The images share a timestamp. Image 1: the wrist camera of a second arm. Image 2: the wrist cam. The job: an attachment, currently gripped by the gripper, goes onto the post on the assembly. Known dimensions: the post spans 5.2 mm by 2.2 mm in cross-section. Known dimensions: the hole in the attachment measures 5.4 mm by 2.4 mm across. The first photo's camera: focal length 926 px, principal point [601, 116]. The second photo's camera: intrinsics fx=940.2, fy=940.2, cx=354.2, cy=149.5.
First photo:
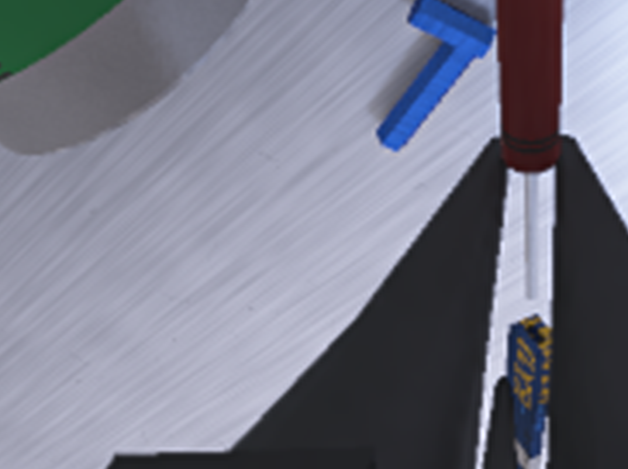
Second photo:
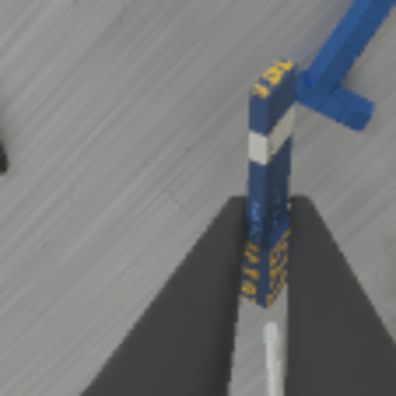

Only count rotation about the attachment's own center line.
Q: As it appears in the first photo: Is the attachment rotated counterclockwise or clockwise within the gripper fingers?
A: counterclockwise
